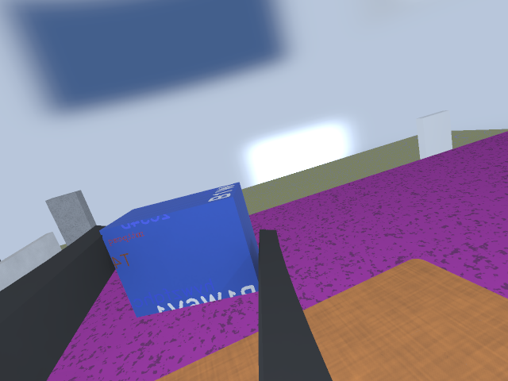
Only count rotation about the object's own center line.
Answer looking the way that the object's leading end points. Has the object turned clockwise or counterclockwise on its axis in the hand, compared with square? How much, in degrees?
Counterclockwise, 16°
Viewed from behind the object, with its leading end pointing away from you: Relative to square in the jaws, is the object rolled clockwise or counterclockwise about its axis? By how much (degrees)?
Counterclockwise, 16°
